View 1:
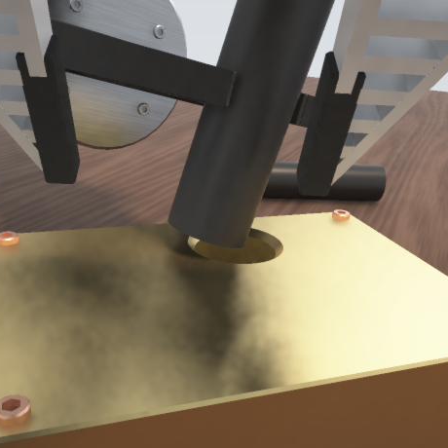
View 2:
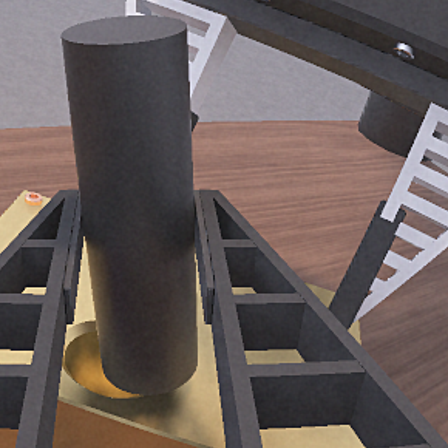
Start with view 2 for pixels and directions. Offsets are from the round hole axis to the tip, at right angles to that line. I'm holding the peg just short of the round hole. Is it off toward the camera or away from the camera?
It's off toward the camera.
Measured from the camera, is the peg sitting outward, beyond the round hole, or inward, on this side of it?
Inward
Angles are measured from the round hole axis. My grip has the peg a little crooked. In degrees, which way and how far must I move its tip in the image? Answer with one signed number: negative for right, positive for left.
17°
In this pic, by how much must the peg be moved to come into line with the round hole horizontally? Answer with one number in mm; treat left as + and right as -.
+8.5 mm
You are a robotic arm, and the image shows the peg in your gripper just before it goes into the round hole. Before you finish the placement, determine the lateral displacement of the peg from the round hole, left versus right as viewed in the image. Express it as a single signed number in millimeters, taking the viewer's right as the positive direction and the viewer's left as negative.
+8.5 mm
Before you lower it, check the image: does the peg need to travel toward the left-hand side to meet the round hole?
Yes
